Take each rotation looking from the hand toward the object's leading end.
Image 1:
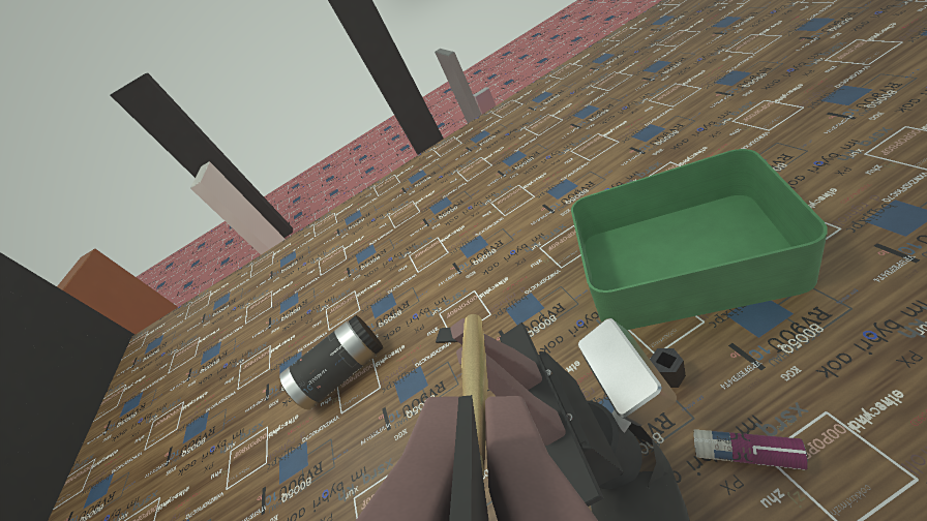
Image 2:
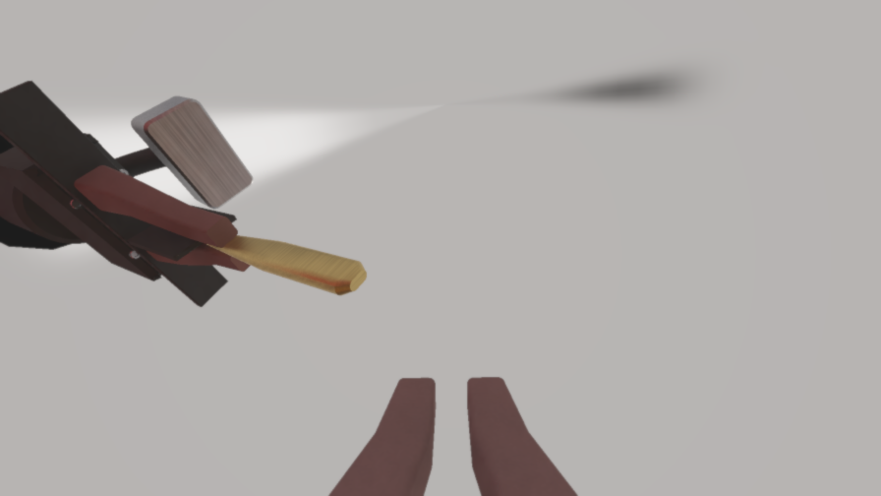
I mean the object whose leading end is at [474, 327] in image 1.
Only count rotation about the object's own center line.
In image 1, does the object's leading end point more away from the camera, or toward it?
Away
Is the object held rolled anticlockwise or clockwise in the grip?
Anticlockwise
